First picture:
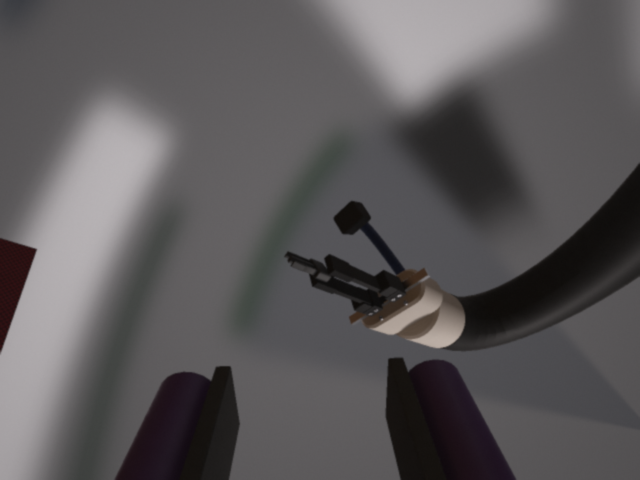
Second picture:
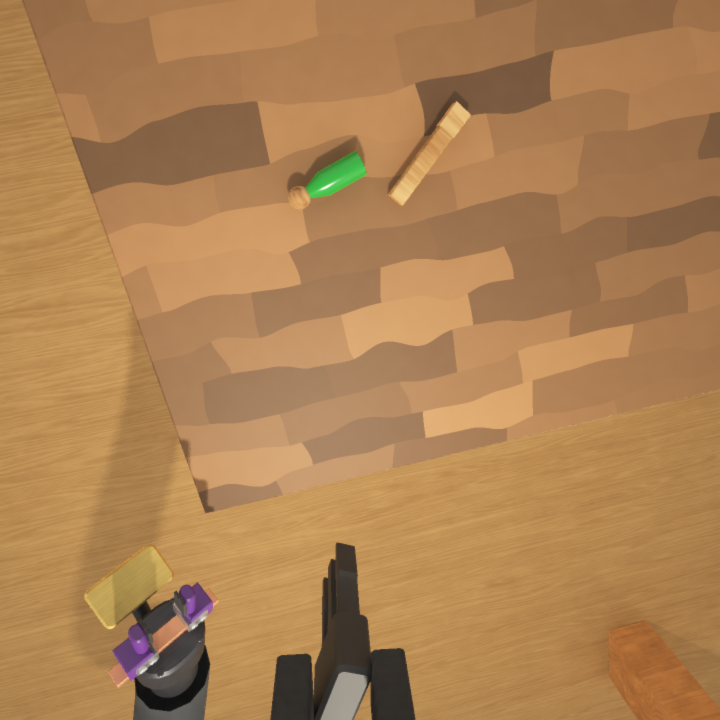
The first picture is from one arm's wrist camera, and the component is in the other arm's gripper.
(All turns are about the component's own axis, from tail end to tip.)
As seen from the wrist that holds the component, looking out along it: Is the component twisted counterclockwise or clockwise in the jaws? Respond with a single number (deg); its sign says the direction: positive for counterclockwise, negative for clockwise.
-18
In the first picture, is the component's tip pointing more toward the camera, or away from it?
Toward
